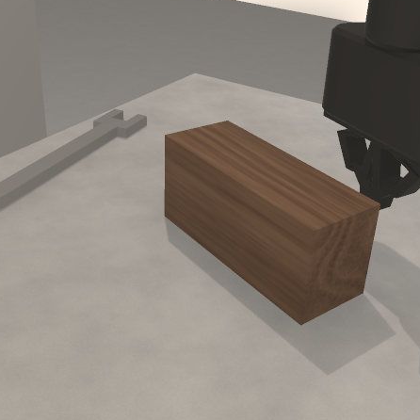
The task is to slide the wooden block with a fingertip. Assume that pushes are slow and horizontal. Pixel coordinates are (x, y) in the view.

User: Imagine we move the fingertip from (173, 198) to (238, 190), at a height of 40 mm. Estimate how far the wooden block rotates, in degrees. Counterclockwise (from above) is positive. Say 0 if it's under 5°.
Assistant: -6
